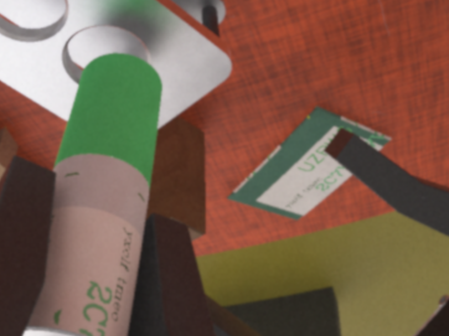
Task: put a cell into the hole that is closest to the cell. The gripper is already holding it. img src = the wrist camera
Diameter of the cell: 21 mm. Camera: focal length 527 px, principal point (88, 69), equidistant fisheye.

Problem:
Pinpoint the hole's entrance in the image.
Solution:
(106, 61)
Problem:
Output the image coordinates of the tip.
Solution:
(121, 84)
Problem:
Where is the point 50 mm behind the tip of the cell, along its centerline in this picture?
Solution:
(84, 256)
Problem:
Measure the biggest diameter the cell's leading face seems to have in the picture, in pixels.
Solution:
82 px
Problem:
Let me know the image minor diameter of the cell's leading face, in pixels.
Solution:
60 px
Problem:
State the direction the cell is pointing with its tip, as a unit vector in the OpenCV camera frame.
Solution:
[0.18, -0.64, 0.74]
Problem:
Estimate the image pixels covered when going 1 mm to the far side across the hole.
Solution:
2.8
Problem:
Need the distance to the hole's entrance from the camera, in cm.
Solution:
14.3 cm
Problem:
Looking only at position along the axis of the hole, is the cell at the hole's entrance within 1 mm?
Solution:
No
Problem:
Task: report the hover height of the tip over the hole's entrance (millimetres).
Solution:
9.7 mm
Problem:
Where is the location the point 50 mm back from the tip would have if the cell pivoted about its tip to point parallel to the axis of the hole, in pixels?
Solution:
(97, 259)
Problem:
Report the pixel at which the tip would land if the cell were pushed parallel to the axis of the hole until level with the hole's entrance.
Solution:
(124, 59)
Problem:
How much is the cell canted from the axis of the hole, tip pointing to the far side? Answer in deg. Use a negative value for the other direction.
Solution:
0
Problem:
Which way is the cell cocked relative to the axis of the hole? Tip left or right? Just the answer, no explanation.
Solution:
Right
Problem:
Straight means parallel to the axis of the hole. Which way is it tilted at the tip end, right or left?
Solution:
right
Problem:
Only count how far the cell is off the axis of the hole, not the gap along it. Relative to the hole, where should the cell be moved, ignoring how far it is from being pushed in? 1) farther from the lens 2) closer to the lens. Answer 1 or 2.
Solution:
1
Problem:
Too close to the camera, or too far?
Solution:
Too close.
